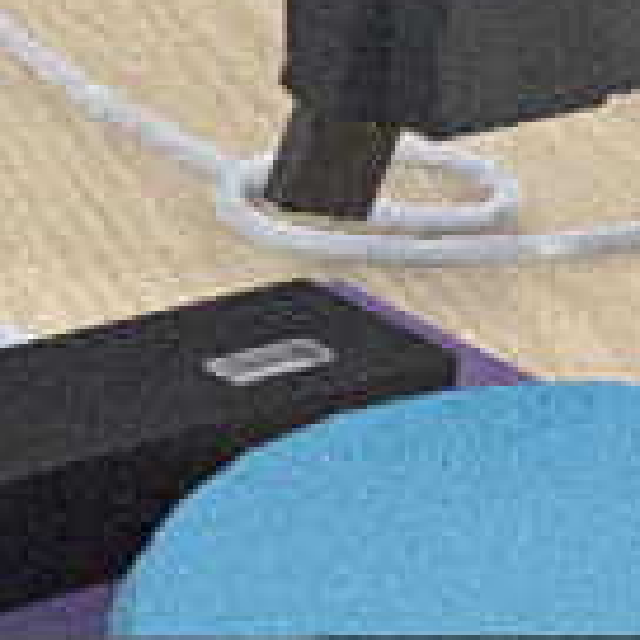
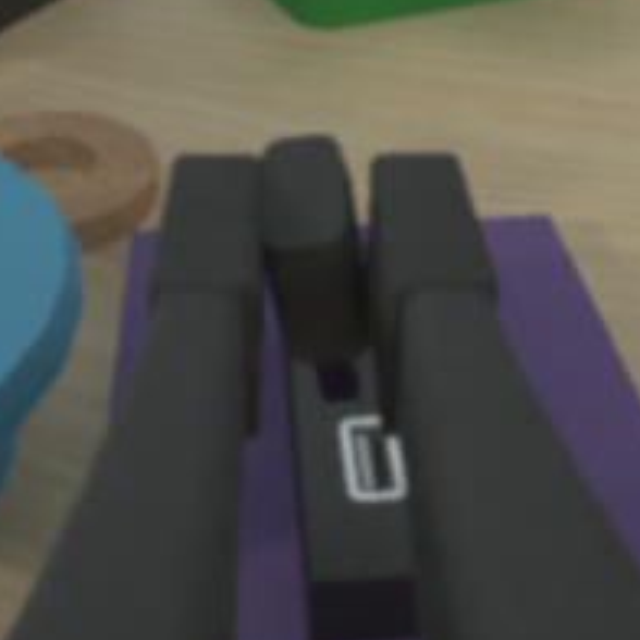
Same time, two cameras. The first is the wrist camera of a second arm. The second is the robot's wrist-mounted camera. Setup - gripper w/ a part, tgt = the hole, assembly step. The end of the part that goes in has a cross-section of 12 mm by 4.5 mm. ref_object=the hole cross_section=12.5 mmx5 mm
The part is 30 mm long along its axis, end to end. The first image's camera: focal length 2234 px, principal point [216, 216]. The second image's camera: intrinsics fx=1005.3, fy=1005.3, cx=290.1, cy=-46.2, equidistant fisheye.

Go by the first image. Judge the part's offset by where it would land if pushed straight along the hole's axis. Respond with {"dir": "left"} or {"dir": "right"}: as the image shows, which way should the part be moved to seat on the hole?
{"dir": "left"}
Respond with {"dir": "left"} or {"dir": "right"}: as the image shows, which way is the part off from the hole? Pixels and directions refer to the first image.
{"dir": "right"}
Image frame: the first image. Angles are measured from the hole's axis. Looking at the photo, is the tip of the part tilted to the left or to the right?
To the left.
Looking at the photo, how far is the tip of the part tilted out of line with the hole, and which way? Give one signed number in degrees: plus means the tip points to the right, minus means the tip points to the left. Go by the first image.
-17°
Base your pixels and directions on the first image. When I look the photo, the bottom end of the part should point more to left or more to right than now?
right
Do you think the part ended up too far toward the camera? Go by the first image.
Yes
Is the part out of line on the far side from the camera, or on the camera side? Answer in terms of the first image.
On the camera side, 3 mm.
